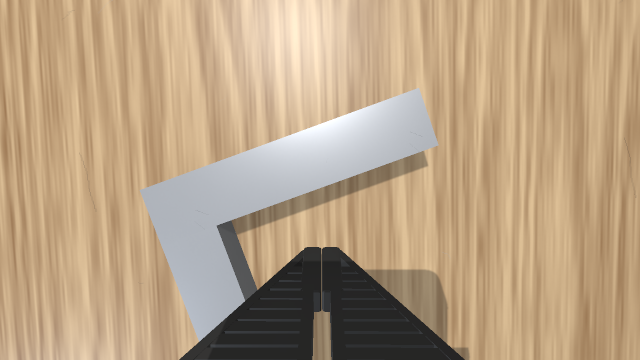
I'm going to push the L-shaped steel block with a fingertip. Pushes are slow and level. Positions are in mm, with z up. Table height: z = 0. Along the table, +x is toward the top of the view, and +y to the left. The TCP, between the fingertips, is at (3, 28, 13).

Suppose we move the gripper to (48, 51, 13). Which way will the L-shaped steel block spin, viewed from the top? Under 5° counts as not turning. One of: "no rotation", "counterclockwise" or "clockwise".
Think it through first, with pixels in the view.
The push goes from (321, 256) to (262, 139).
In the view, it goes mostly up.
The center of mass is at (268, 203).
The push's line passes right of the center of mass.
Pushing up, right of the center of mass, turns it counterclockwise.
Answer: counterclockwise
